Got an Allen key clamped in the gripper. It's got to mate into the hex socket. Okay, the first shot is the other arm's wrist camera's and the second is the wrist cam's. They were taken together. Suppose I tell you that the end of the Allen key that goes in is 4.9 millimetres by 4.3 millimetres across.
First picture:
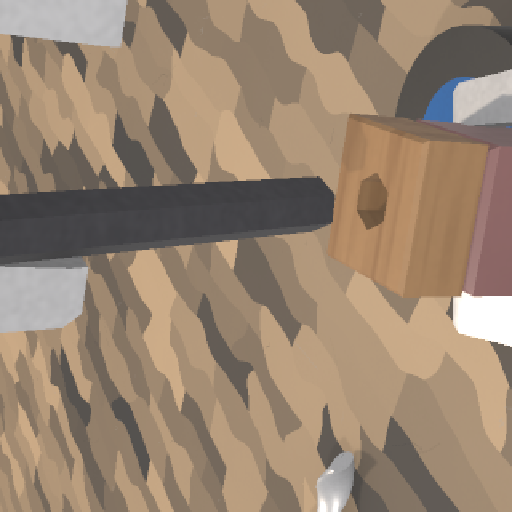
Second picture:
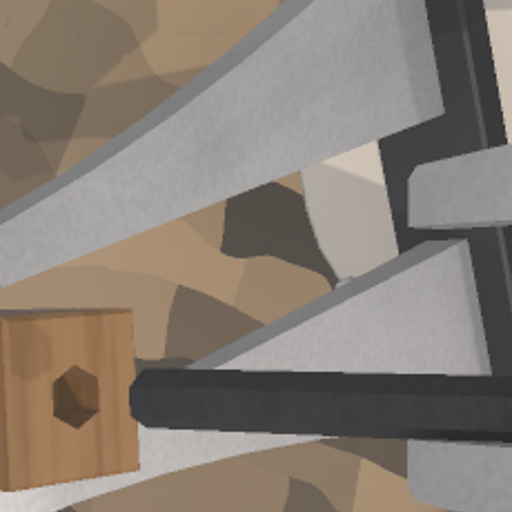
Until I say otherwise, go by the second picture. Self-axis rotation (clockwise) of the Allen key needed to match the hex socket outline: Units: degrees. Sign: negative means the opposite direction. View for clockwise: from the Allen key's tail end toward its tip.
2
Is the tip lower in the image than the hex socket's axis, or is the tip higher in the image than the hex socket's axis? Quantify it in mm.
0 mm
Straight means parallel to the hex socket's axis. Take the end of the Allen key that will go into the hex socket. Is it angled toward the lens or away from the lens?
Toward the lens
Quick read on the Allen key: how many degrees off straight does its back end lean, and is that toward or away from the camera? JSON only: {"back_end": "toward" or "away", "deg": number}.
{"back_end": "away", "deg": 16}
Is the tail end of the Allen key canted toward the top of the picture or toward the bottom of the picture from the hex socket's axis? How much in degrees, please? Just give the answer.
1° up
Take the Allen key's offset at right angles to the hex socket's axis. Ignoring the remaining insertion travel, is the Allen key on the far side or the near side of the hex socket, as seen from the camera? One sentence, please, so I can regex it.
It is on the far side.
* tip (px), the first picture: [318, 203]
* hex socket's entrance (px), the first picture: [371, 201]
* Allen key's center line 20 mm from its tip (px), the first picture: [132, 219]
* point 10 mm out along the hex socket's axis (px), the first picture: [276, 197]
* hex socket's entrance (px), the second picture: [76, 397]
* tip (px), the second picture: [142, 398]
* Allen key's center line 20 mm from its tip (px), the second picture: [361, 405]
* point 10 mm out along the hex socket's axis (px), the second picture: [152, 401]
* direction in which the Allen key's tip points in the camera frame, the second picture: [-0.88, 0.01, 0.48]
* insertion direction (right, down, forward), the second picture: [-0.71, 0.02, 0.71]
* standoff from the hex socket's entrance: 7 mm
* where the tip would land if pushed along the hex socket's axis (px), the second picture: [92, 395]
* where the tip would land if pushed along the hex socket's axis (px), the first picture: [381, 206]
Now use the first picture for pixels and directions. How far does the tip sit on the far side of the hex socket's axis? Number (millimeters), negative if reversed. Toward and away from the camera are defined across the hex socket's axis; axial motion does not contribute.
-2
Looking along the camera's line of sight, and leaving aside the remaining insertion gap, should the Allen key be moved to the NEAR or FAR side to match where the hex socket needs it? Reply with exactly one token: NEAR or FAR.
FAR
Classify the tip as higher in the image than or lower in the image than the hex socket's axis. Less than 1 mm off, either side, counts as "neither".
neither
